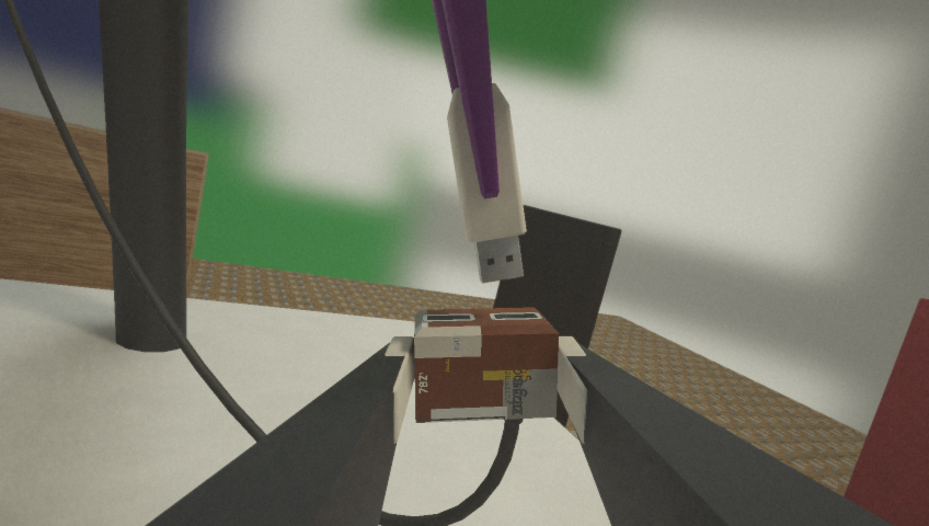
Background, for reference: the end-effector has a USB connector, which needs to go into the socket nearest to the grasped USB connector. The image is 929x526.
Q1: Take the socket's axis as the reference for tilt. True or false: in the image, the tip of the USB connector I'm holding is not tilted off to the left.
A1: True
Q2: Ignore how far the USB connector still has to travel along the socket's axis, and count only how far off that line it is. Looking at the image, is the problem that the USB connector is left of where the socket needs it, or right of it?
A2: It's left of it.
